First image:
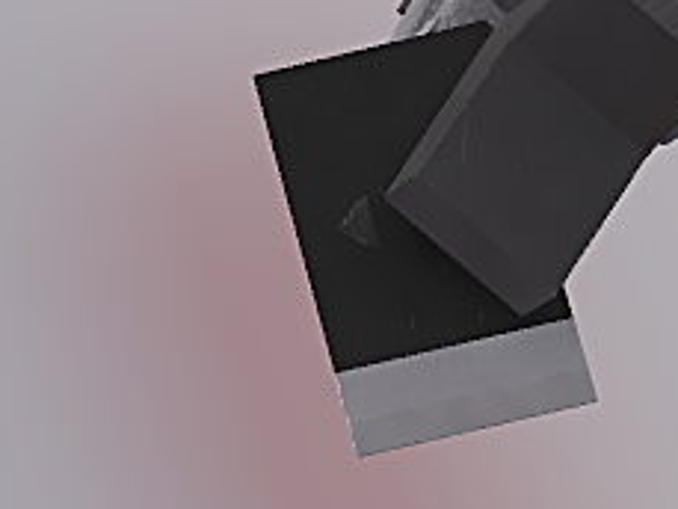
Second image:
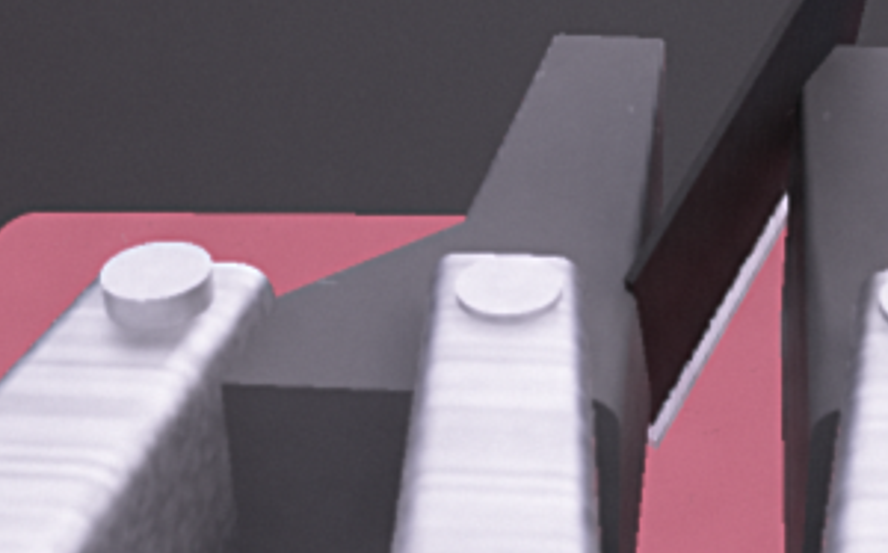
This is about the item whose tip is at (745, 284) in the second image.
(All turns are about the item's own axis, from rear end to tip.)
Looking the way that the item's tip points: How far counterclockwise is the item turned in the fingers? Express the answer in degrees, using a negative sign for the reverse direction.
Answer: -27

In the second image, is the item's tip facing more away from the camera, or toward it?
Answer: Away

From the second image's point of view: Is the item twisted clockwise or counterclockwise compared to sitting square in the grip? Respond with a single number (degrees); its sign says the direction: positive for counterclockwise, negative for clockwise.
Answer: -27

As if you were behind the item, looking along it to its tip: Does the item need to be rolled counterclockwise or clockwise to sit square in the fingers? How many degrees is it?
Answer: 27° counterclockwise
